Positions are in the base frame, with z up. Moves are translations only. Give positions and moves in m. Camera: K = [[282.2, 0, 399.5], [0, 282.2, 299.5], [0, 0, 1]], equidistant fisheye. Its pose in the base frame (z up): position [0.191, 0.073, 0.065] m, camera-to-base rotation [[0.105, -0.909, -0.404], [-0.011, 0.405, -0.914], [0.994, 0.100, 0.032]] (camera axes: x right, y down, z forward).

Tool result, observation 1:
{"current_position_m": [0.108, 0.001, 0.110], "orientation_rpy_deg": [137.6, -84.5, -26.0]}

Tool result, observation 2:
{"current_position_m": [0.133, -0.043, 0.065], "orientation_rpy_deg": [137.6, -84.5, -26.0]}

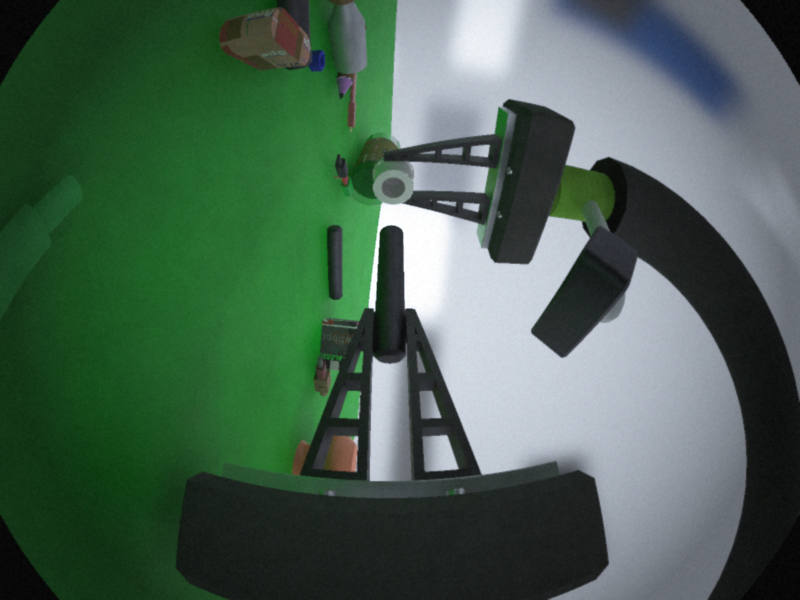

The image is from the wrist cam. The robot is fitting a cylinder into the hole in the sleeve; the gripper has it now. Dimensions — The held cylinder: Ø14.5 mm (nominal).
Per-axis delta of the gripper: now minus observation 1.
[0.025, -0.044, -0.045]
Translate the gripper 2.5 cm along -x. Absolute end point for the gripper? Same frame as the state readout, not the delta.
[0.108, -0.043, 0.065]
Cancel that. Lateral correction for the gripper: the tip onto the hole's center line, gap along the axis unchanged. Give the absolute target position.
[0.146, -0.037, 0.065]
